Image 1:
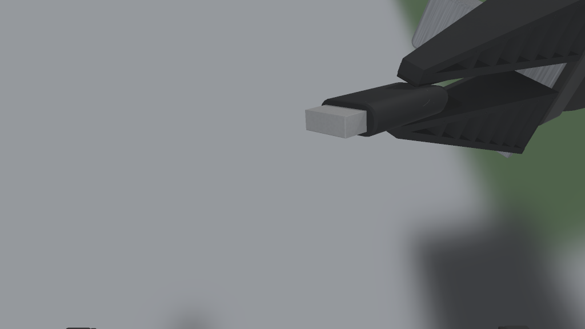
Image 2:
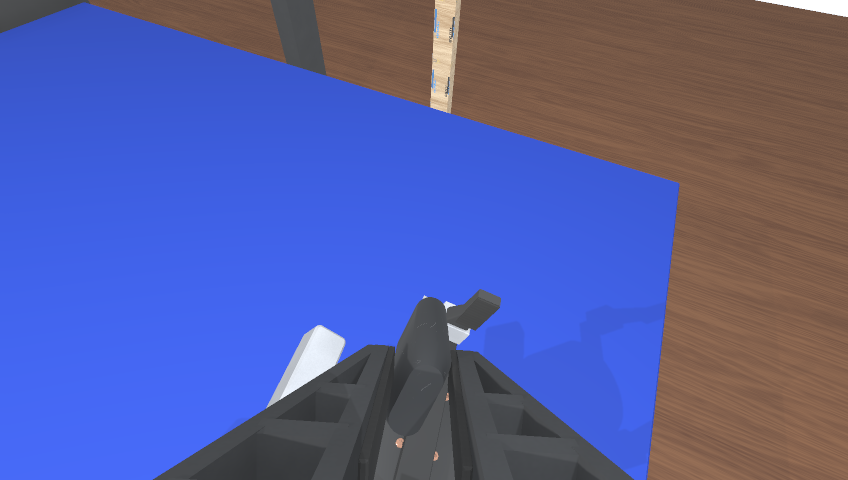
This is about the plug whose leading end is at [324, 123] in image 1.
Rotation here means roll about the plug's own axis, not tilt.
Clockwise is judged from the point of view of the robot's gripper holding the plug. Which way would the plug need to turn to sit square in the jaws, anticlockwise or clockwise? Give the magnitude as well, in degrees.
23° anticlockwise
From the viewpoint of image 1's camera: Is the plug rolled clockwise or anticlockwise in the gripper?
Anticlockwise
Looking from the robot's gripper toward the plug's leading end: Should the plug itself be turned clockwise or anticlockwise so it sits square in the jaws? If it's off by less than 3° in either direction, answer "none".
Anticlockwise
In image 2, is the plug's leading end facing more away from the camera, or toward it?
Away
